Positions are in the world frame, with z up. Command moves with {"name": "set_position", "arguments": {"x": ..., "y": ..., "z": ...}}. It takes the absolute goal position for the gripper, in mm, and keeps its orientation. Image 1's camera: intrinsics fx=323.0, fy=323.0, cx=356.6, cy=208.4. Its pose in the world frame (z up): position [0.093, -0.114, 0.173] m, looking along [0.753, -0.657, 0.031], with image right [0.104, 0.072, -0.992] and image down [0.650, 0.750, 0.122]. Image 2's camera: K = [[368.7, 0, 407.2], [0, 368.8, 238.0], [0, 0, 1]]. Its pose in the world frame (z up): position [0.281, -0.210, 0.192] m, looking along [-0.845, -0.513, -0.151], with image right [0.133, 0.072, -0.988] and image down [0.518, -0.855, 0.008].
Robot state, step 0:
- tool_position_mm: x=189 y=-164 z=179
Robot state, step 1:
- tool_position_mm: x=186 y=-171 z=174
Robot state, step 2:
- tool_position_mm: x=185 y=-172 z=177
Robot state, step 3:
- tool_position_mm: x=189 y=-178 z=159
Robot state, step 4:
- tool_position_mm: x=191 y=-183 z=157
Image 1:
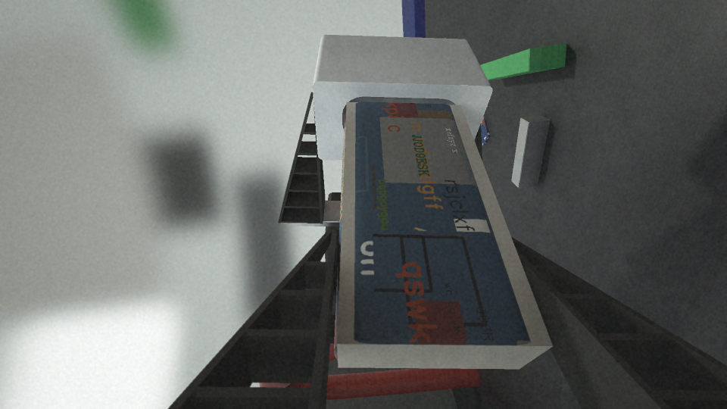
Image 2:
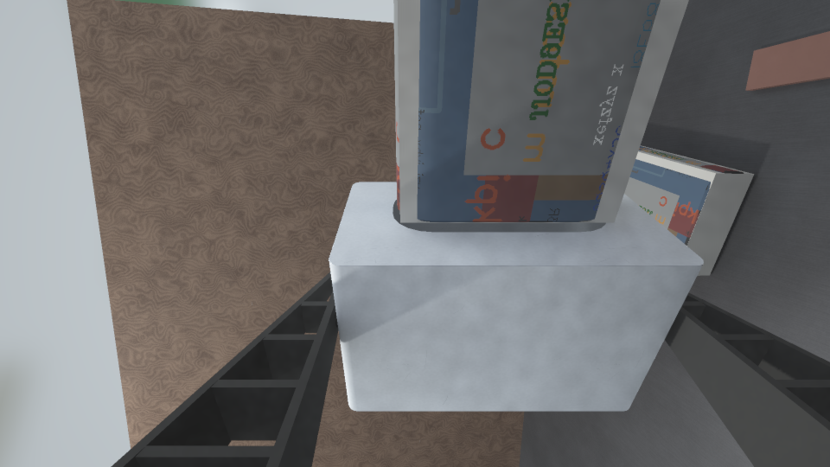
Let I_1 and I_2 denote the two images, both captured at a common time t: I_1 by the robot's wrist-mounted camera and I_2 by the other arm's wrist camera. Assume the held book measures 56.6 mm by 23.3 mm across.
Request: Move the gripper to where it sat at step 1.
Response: {"name": "set_position", "arguments": {"x": 186, "y": -171, "z": 174}}
